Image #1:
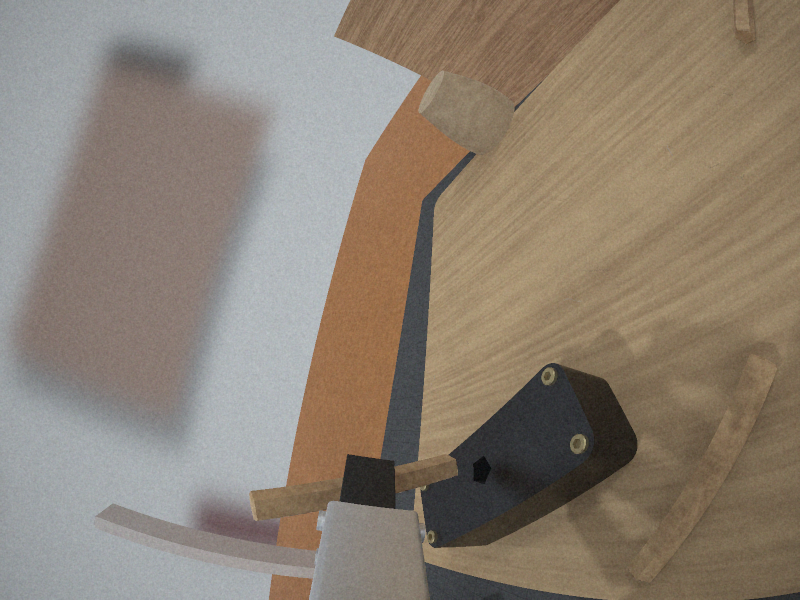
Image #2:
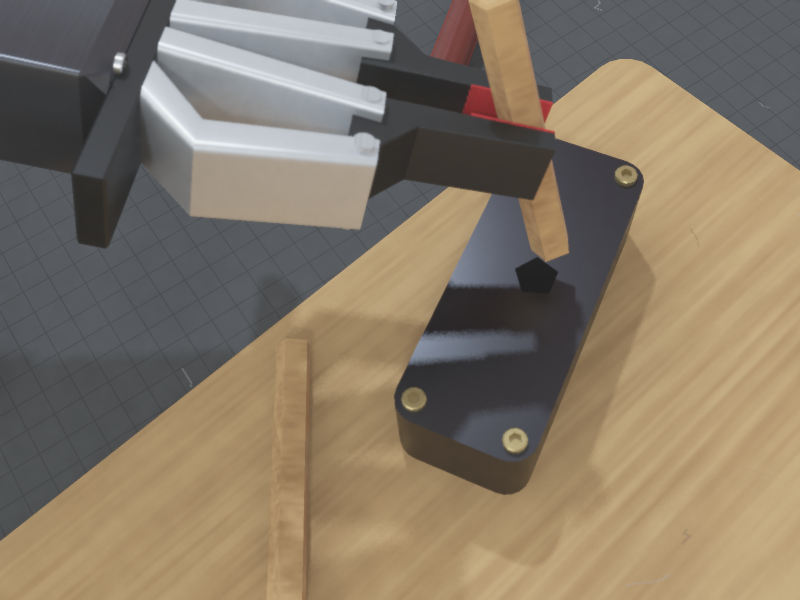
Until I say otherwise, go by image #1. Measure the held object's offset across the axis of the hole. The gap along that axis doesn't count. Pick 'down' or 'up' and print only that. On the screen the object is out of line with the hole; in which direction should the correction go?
down
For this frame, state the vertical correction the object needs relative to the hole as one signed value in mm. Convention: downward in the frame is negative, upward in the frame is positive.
-1 mm
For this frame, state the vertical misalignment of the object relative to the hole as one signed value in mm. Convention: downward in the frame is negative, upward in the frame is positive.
+1 mm
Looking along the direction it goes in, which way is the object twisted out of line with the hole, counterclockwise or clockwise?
It's twisted 23° counterclockwise out of line.
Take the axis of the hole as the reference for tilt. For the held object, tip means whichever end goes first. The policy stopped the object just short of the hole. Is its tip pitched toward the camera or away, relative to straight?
Its tip is pitched away from the camera.
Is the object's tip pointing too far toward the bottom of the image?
No
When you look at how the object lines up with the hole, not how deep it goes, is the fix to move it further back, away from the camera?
No
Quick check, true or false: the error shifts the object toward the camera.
False
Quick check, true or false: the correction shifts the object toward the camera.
True
